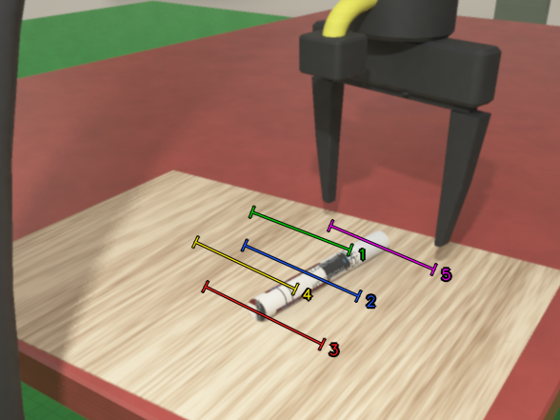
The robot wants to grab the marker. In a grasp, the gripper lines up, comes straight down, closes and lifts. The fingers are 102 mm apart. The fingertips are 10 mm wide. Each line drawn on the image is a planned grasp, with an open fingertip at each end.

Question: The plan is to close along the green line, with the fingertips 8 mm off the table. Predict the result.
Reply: A finger hits the marker on the way in.
